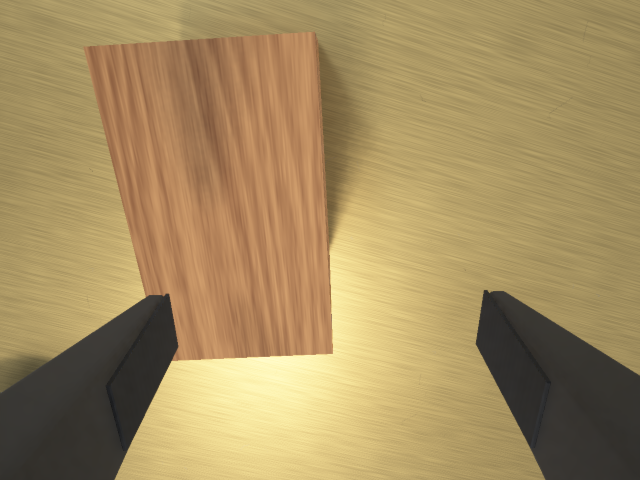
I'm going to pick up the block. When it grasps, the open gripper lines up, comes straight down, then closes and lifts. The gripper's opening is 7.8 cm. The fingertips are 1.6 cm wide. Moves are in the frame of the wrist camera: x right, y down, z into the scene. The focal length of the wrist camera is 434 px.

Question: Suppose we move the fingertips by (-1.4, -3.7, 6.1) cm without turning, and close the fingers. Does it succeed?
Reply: No.
